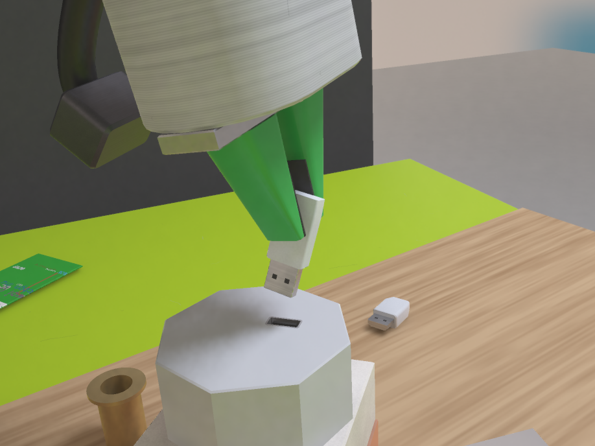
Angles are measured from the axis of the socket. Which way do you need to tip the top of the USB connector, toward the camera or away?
toward

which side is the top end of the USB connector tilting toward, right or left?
right

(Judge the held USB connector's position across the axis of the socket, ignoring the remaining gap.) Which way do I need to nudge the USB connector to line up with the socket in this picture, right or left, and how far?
Right, 0.6 mm

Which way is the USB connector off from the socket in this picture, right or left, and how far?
Left, 0.6 mm

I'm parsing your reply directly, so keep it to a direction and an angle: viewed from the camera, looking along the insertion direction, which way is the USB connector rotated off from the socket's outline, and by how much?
clockwise 7°

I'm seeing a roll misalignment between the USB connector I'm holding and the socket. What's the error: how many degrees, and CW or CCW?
7° CW

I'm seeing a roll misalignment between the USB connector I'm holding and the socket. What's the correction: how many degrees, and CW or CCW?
7° CCW
